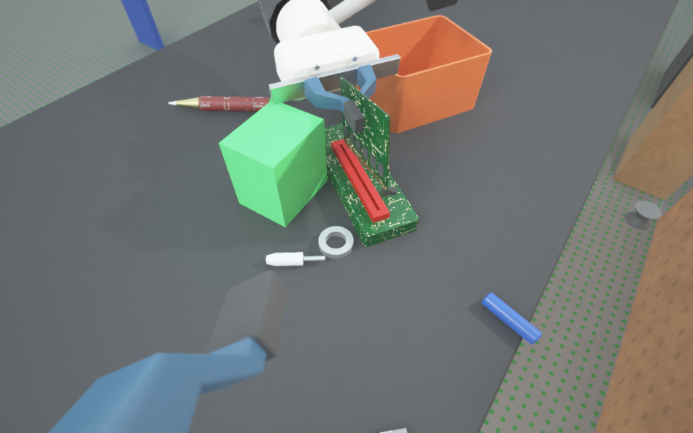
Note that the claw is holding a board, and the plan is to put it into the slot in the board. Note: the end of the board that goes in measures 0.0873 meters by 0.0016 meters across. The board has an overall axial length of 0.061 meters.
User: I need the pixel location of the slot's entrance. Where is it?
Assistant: x=358, y=174

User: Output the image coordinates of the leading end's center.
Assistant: x=364, y=164

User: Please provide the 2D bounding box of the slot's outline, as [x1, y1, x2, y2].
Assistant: [339, 144, 379, 209]

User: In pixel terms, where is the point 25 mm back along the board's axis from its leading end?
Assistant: x=363, y=138

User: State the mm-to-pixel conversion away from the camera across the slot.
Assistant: 0.8

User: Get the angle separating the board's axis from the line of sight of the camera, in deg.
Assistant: 58 deg

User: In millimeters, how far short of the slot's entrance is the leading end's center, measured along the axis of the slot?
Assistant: 14 mm

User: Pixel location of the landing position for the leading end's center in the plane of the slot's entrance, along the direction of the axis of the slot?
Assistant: x=363, y=176

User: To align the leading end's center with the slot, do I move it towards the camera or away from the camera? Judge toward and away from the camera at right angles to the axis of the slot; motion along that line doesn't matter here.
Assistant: Away

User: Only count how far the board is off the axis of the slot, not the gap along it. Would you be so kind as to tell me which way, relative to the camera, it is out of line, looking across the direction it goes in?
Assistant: Toward the camera

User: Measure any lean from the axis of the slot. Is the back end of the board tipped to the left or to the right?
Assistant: left

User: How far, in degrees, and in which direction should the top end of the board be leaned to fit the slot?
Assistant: 4° to the right

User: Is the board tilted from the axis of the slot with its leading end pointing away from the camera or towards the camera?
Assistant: Towards
